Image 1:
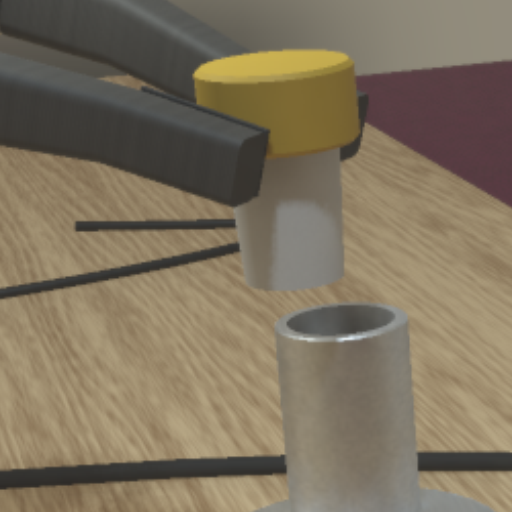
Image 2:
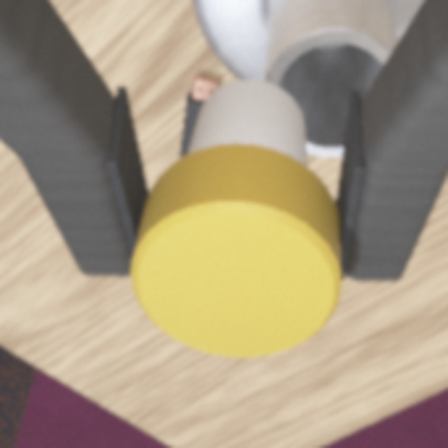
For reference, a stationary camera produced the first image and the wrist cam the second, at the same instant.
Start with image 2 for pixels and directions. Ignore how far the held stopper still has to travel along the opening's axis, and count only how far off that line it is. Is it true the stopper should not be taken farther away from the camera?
No
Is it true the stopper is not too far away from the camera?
Yes
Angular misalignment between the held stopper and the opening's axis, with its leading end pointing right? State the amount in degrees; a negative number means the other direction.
0.8
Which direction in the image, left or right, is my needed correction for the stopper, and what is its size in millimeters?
Right, 15.2 mm
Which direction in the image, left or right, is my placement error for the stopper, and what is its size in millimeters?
Left, 15.2 mm
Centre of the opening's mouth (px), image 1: (341, 319)
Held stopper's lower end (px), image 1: (295, 277)
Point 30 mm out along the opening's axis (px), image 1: (329, 174)
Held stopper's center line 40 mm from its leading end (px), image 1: (274, 71)
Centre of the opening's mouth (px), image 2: (334, 98)
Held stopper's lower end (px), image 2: (251, 129)
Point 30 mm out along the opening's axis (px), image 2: (340, 195)
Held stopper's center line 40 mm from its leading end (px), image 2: (236, 283)
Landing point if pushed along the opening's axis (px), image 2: (253, 91)
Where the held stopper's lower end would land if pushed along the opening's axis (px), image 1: (300, 341)
